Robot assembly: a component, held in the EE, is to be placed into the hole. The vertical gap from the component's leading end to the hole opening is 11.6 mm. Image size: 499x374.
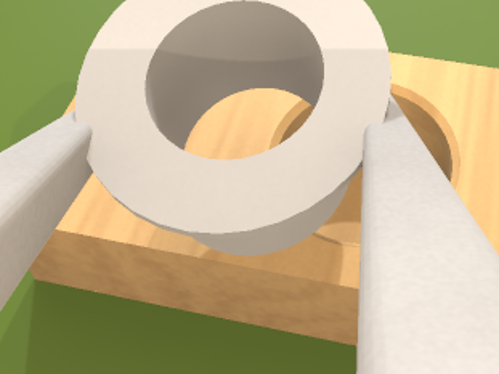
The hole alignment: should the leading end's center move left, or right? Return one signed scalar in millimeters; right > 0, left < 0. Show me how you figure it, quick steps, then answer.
Leading end at (257, 155), hole at (363, 155)
Gap along the axis ≈ 11.6 mm
Pushed straight in, it lands at (263, 192)
Its miss has a component of 103.0 px left
Scale that way ≈ 5.45 px/mm
Offset = 103.0 / 5.45 = 18.9 mm
Answer: 18.9

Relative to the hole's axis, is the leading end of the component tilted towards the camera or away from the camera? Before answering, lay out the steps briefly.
Leading end at (257, 155)
20 mm back along its center line: (242, 101)
If it were straight, that would be at (245, 80)
The difference has a component of 19.2 px towards the camera
At about 5.18 px/mm, that's 19.2 / 5.18 = 3.7 mm
Its rear end leans asin(3.7 / 20) = 11° that way, so its leading end points away from the camera
Answer: Away

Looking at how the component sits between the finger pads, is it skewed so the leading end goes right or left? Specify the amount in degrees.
0°

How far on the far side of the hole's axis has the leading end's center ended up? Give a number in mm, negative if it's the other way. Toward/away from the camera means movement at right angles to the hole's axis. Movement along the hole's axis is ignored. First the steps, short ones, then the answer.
Leading end at (257, 155), hole at (363, 155)
Gap along the axis ≈ 11.6 mm
Pushed straight in, it lands at (263, 192)
Its miss has a component of 25.9 px towards the camera
Scale that way ≈ 4.76 px/mm
Offset = 25.9 / 4.76 = 5.4 mm
Answer: -5.4

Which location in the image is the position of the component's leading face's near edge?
(261, 254)

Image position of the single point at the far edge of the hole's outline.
(354, 85)

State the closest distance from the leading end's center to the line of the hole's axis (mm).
19.7 mm
